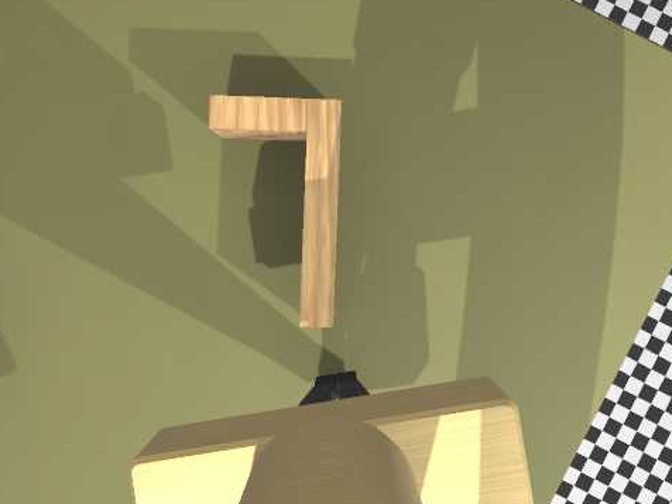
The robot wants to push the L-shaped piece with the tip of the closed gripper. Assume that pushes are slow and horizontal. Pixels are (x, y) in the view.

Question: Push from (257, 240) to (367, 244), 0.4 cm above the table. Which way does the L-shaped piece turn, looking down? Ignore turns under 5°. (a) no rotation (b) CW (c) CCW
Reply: c
